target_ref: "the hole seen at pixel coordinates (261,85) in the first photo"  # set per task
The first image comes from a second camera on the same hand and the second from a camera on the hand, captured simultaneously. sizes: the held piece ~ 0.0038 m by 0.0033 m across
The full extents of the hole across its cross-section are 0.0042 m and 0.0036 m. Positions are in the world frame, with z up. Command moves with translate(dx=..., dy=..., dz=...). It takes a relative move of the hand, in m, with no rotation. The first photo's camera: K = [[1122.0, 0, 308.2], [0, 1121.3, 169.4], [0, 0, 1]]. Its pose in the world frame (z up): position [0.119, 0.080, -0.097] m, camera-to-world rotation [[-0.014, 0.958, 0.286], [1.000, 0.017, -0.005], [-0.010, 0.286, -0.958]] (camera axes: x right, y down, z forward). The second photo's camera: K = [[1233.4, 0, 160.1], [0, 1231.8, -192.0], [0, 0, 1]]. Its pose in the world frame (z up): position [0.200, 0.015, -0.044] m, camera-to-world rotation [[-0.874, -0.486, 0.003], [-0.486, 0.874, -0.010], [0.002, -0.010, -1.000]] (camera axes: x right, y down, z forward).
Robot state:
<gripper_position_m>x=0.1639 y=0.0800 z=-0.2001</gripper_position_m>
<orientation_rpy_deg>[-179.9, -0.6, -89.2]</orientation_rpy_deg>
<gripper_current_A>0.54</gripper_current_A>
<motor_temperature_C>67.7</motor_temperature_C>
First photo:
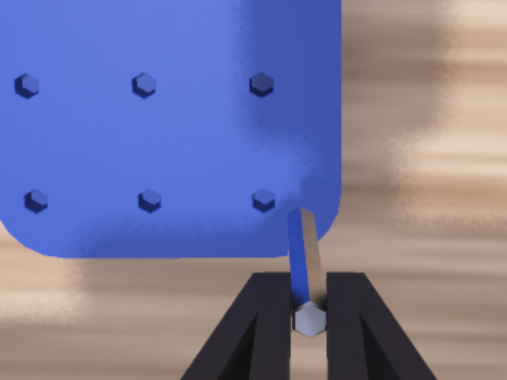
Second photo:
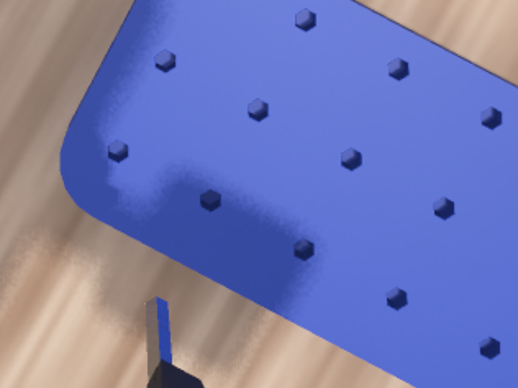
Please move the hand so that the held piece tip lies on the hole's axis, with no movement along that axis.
translate(dx=-0.0074, dy=-0.0070, dz=0.0000)
